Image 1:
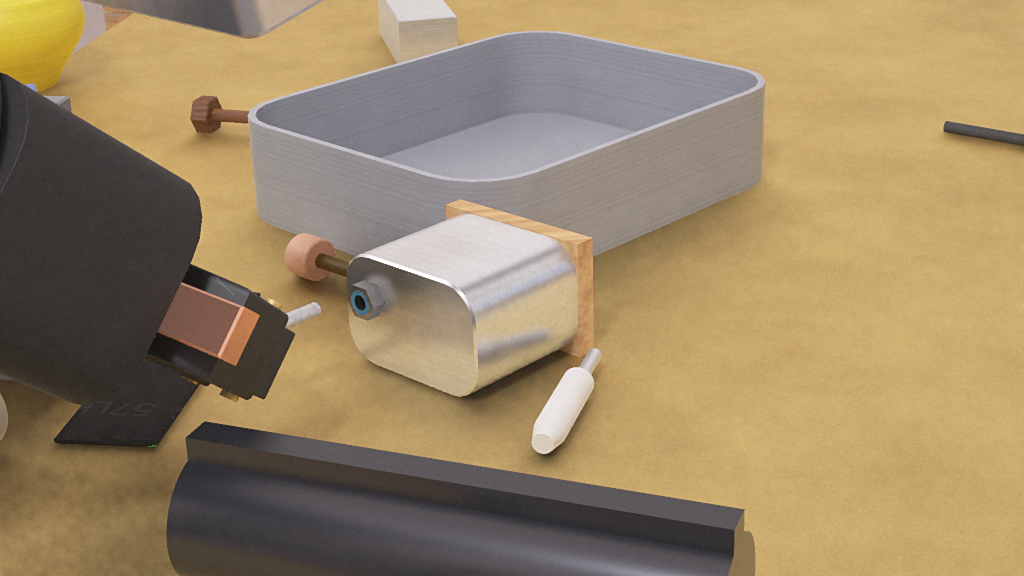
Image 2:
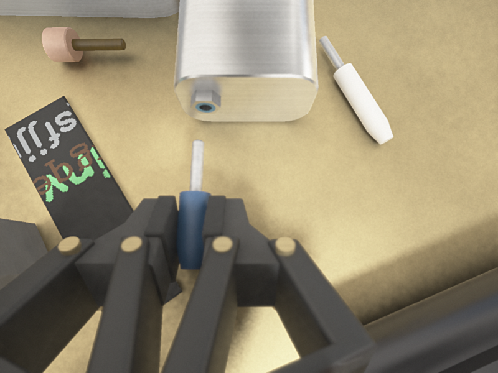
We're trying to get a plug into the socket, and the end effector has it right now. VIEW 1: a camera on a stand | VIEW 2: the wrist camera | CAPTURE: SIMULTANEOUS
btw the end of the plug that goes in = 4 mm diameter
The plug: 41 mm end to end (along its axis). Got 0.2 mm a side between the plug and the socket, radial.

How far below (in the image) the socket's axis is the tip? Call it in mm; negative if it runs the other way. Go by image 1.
-3.0
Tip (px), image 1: (317, 308)
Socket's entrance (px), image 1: (360, 302)
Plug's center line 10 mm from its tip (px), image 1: (289, 320)
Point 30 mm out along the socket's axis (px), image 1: (275, 338)
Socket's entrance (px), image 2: (205, 107)
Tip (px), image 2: (198, 141)
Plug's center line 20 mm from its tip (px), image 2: (195, 200)
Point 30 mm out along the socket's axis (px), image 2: (202, 190)
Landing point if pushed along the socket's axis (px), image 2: (200, 104)
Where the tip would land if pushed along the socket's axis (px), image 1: (355, 292)
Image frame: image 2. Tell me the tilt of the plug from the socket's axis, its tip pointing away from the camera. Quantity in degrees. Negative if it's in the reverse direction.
0
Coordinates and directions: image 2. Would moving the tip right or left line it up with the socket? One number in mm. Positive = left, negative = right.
-1.9
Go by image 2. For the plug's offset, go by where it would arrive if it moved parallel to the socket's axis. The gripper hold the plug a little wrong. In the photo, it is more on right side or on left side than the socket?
Left side
